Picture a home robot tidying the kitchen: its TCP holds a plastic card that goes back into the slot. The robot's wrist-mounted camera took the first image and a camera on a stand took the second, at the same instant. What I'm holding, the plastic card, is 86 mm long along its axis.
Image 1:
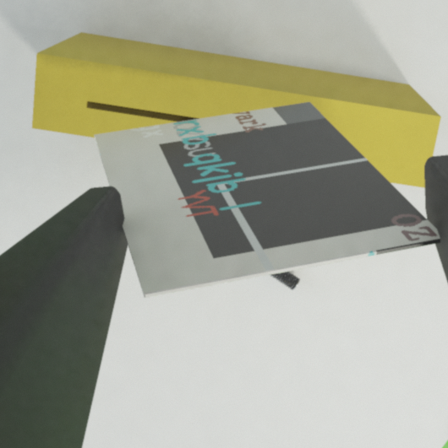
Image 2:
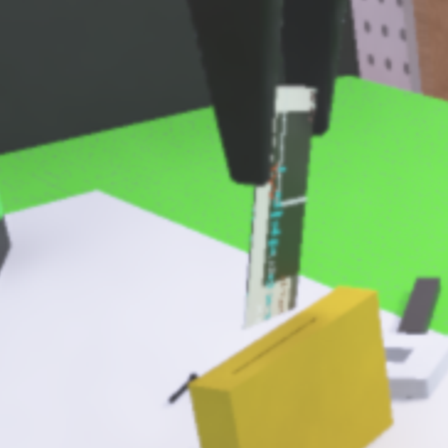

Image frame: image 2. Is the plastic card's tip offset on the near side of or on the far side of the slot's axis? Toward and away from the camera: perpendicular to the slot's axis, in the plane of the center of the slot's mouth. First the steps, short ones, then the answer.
Tip at [270, 318], slot at [275, 345]
Gap along the axis ≈ 9.6 mm
Pushed straight in, it lands at [274, 341]
Its miss has a component of 3.7 px to the far side
Scale that way ≈ 0.98 px/mm
Offset = 3.7 / 0.98 = 3.8 mm
So: far side

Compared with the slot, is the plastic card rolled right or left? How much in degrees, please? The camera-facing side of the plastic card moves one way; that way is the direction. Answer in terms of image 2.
right, 14 deg

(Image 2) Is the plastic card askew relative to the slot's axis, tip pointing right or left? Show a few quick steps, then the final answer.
Tip at [270, 318]
50 mm back along its center line: [282, 187]
If it were straight, that would be at [249, 191]
The difference has a component of 32.8 px right
At about 2.74 px/mm, that's 32.8 / 2.74 = 12.0 mm
Its back end leans asin(12.0 / 50) = 14° that way, so its tip points left
So: left

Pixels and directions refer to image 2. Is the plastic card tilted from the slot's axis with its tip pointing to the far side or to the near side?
near side
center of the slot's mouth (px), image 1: [194, 121]
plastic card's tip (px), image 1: [204, 119]
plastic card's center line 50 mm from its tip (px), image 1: [251, 192]
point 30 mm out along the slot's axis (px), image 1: [184, 143]
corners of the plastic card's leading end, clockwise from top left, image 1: [99, 133], [304, 102], [304, 105], [100, 137]
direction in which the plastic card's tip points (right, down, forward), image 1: [-0.26, -0.47, 0.84]
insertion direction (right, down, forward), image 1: [-0.01, -0.36, 0.93]
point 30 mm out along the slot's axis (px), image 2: [263, 271]
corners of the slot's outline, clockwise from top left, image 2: [232, 372], [312, 319], [315, 320], [235, 373]
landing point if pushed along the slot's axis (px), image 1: [206, 113]

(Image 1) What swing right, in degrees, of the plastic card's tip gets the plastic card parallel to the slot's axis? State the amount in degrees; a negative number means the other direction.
14

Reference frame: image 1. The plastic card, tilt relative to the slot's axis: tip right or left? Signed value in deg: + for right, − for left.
-14

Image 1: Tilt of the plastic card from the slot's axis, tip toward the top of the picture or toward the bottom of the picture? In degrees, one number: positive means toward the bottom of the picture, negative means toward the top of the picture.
-8
